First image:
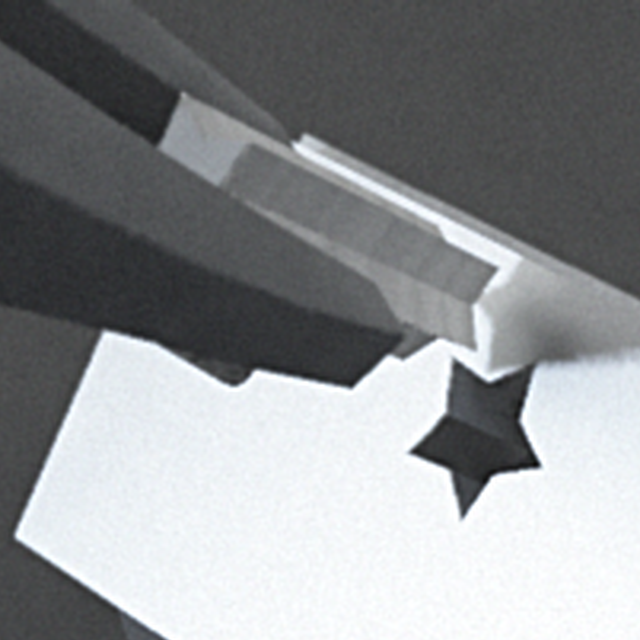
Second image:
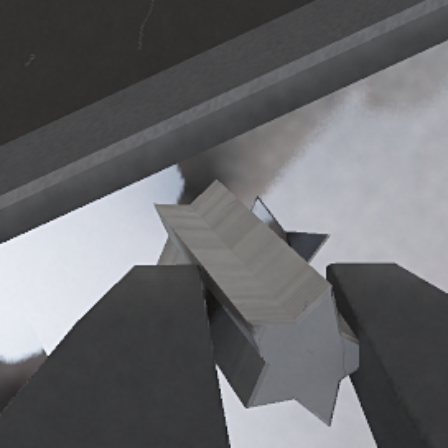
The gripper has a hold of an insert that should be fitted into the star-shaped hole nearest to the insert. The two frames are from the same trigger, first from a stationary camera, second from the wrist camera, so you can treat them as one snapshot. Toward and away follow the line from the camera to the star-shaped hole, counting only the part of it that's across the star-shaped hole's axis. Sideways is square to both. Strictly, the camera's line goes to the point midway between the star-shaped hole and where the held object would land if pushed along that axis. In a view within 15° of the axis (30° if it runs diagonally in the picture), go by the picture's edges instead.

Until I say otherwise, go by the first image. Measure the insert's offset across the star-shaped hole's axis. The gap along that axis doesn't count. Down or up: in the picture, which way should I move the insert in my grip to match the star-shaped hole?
down
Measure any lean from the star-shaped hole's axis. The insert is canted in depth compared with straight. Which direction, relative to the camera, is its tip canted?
Away from the camera
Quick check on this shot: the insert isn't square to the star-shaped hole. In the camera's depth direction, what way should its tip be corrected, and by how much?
Toward the camera, 10°
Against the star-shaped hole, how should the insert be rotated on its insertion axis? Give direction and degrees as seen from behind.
Anticlockwise 25°
